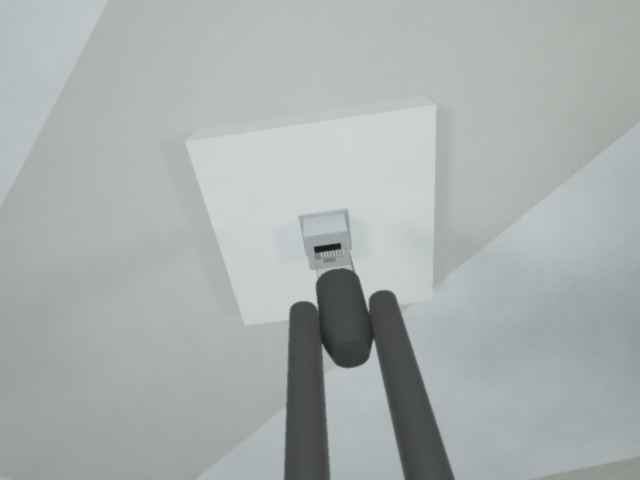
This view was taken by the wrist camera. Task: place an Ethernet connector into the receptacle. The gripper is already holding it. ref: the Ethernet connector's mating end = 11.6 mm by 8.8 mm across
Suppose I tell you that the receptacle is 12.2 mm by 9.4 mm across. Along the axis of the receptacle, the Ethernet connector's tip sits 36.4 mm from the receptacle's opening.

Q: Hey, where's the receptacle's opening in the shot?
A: [328, 251]

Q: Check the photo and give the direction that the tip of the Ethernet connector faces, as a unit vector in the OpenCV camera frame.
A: [-0.09, -0.54, 0.84]

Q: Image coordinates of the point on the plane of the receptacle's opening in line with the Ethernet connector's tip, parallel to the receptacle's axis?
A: [326, 210]

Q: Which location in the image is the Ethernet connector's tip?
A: [332, 258]

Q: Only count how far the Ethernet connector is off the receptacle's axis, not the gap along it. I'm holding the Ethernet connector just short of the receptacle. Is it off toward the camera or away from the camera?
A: It's off toward the camera.

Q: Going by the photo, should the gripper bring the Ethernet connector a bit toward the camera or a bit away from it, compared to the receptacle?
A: A bit away from the camera, 20.2 mm.

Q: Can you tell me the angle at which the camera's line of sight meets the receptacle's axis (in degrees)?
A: 32

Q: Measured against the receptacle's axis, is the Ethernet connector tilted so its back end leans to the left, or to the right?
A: Right
